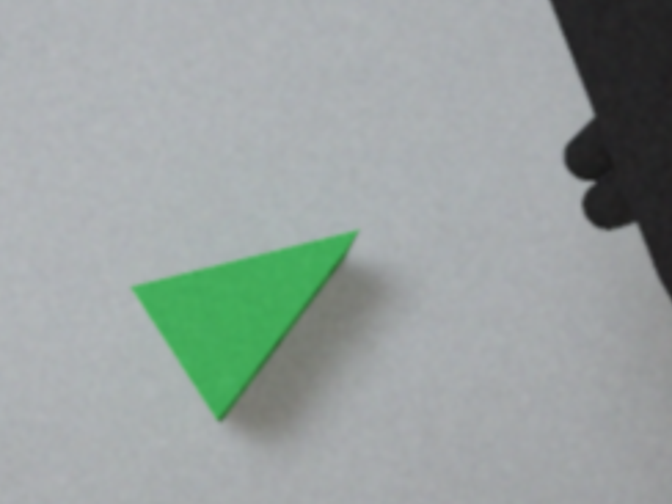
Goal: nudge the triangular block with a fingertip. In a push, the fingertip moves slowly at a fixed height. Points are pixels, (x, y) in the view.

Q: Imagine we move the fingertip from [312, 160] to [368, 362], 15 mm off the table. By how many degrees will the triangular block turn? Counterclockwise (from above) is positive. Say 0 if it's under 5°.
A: -58
